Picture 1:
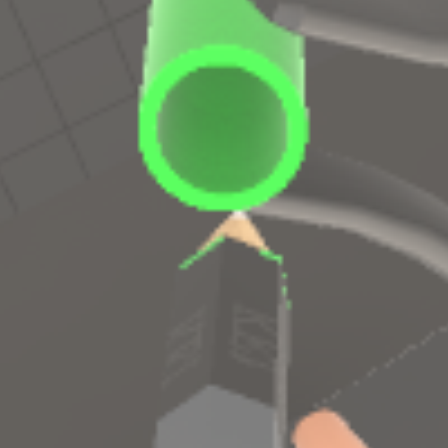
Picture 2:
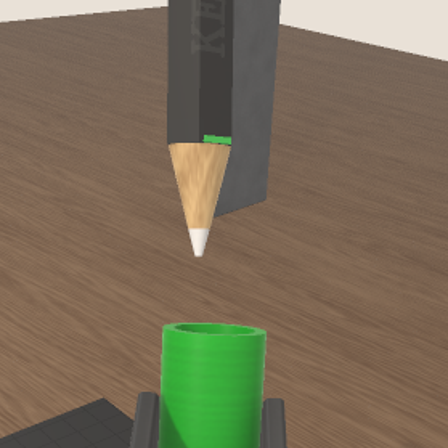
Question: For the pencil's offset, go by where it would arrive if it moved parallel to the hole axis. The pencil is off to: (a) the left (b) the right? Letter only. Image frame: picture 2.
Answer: a

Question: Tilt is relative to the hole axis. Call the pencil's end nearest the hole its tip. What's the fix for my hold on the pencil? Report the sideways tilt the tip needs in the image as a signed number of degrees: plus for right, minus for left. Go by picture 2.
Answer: -2°

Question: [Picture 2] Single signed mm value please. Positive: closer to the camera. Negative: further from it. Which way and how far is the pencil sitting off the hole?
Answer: 2.9

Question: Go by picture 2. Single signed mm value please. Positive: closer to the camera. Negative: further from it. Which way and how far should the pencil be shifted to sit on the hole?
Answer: -2.9

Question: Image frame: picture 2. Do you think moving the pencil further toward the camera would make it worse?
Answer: Yes
